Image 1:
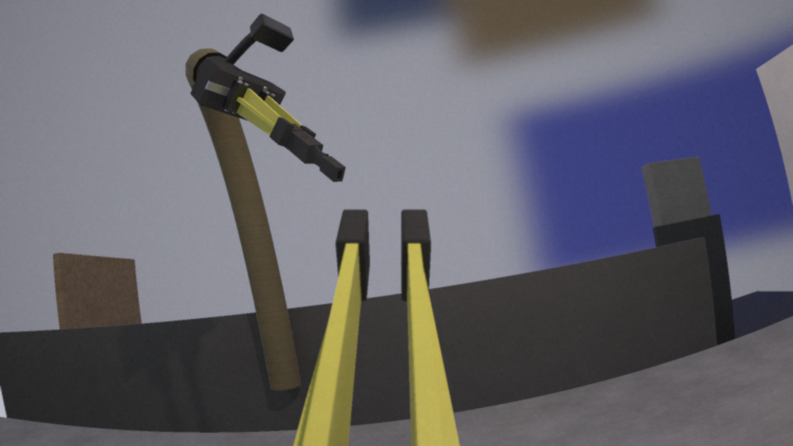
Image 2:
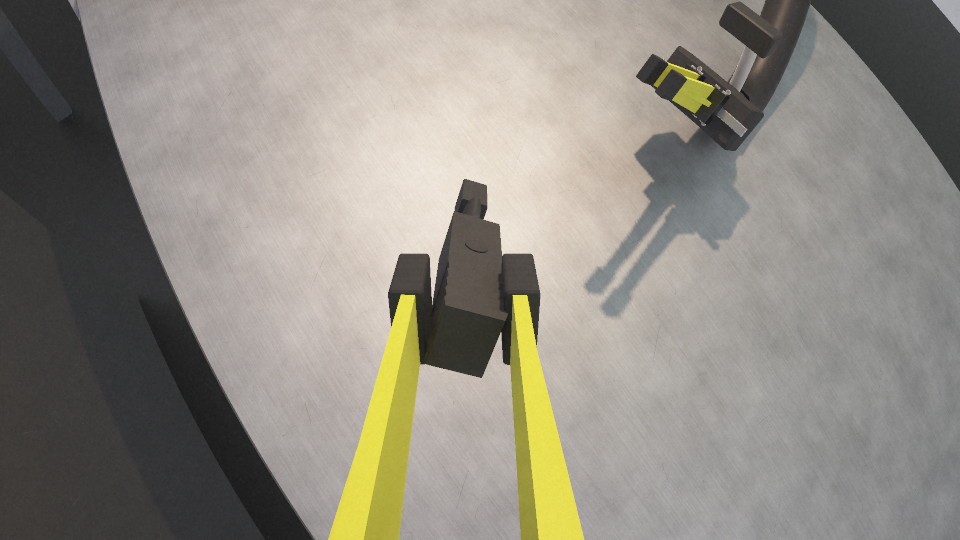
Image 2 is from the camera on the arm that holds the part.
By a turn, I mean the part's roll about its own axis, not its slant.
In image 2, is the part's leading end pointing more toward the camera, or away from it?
Away
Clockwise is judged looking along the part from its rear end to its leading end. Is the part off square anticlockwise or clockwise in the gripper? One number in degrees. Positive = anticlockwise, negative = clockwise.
-17
